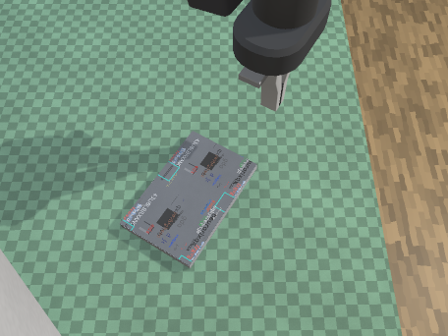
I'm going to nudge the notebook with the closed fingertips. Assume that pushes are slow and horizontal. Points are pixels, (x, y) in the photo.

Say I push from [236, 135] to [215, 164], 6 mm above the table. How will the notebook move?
It slides along with almost no turn.
